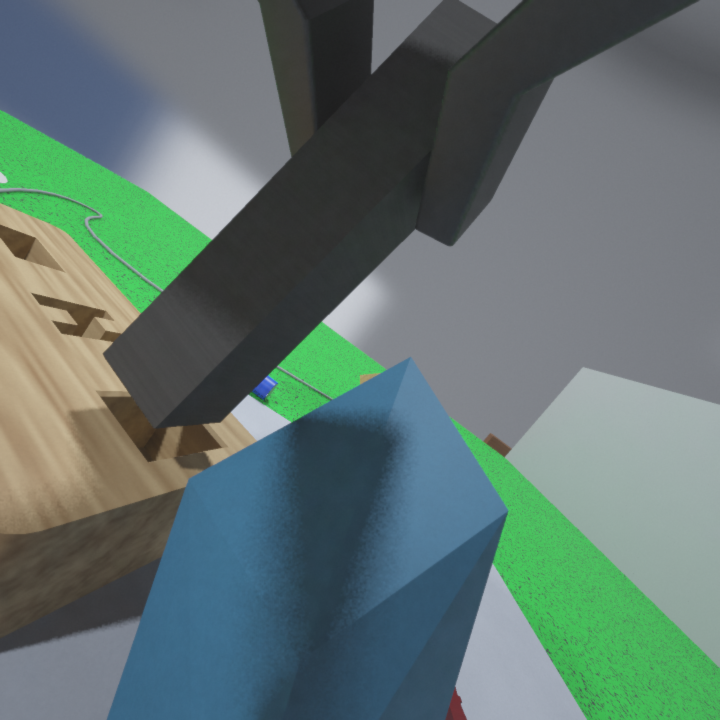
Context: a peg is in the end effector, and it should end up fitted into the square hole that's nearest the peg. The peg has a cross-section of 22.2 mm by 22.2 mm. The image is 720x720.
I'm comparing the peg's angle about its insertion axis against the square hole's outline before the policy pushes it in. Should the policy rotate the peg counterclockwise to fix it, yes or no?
No.

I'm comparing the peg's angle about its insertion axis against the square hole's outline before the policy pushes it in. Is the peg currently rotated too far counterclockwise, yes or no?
Yes.

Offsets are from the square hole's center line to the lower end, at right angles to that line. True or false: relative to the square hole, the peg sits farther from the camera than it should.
False

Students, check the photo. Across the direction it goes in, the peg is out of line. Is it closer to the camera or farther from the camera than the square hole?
Closer

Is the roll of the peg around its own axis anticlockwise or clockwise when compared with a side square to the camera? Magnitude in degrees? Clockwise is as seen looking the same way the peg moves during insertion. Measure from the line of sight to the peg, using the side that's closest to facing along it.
Clockwise, 33°

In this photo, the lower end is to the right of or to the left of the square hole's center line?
Left

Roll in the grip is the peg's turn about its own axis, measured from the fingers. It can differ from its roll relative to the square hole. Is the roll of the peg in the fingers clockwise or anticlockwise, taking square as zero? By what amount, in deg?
Anticlockwise, 1°
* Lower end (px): (165, 393)
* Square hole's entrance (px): (167, 421)
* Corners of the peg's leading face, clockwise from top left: (104, 358), (174, 368), (215, 422), (153, 428)
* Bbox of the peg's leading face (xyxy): [104, 358, 215, 428]
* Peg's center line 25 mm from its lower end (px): (235, 322)
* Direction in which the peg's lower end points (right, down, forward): [-0.71, 0.70, 0.05]
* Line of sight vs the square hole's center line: 58°
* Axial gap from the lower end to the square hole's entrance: 9.5 mm
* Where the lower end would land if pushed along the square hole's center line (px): (144, 423)
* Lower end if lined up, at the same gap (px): (187, 394)
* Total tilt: 9°
